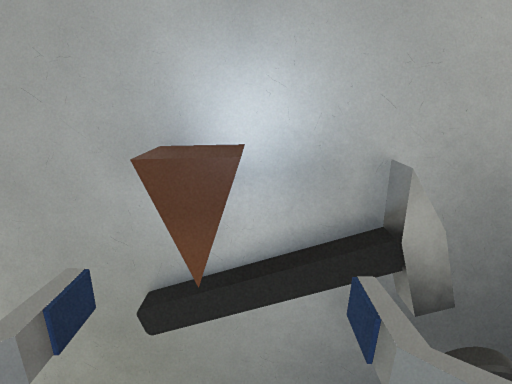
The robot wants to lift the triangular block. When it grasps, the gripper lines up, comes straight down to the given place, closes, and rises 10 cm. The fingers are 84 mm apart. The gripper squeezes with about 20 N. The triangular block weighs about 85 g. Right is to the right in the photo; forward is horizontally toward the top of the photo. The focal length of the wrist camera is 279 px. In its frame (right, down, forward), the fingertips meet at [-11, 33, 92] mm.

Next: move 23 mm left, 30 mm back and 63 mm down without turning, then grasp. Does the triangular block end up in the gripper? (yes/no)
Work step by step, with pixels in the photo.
Open fingertips: [123, 263] and [269, 267]
Their height above the table: 42 mm
Way in: clear.
The fingers overlap it by 3 mm from their tips.
Width at the pads: 14 mm
Once gripped, the pads press on it about 20° from head-on.
Weight: about 85 g
Center of mass: [198, 192], 37 mm horizontally from the middle of where it's gripped
The pads can hold that.
Answer: yes
